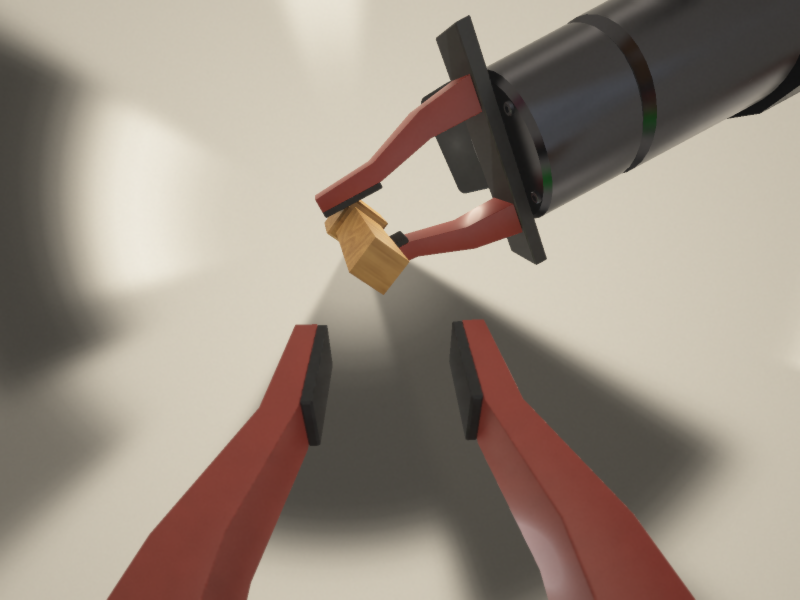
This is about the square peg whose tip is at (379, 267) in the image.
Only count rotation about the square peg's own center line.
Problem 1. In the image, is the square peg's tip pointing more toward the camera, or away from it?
toward
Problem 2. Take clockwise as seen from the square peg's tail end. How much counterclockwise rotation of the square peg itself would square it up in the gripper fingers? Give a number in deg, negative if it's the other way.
25.7
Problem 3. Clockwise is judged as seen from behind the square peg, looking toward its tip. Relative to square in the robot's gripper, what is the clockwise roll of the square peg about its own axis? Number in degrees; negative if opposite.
25.7
